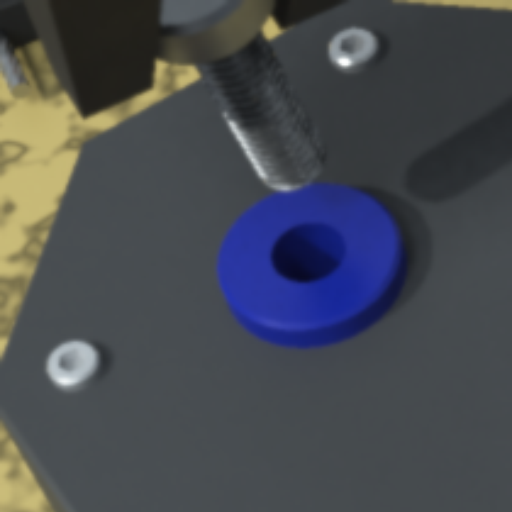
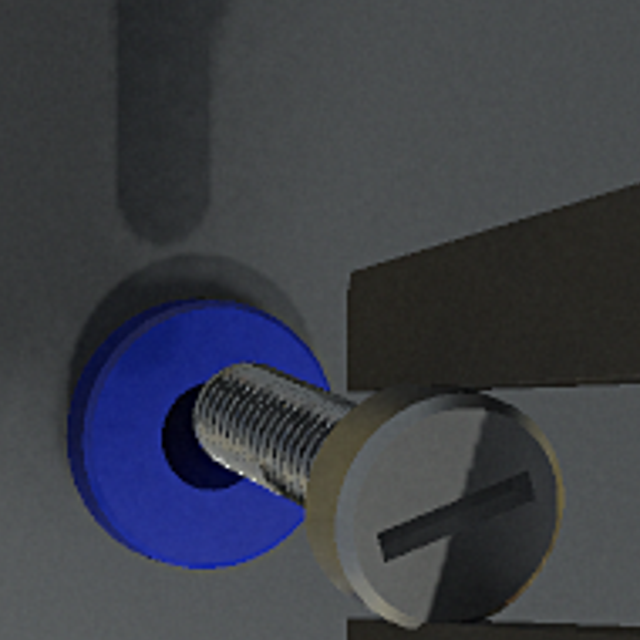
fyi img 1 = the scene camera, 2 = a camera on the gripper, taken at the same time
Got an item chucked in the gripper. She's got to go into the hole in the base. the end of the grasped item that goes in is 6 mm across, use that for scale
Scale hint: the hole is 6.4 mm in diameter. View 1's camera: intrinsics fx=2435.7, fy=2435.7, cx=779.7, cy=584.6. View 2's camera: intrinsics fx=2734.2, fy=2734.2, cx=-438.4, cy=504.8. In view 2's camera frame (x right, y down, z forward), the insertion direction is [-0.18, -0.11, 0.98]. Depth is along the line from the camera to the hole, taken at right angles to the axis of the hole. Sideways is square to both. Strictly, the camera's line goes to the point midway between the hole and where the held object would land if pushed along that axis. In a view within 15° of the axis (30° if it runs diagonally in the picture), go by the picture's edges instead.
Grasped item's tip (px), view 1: [293, 162]
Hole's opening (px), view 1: [308, 252]
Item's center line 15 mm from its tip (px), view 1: [227, 46]
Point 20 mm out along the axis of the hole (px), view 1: [250, 90]
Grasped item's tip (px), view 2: [241, 413]
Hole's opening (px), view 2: [213, 436]
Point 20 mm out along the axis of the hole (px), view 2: [377, 468]
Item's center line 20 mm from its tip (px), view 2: [415, 496]
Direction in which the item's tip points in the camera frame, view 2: [-0.18, -0.23, 0.96]
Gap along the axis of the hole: 8.2 mm
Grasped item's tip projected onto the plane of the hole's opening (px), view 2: [181, 403]
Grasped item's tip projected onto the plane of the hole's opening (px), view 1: [315, 226]

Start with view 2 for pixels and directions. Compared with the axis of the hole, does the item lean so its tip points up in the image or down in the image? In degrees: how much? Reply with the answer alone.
Up, 7°

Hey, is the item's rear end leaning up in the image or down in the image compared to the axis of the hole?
Down

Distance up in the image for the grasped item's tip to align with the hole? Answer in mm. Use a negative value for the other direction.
-1.5

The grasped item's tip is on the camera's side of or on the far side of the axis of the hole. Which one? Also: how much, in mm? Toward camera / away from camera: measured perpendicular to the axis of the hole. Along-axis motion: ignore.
Camera's side, 2.3 mm

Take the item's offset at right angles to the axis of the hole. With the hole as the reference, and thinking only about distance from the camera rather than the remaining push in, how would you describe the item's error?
Closer to the camera than the target
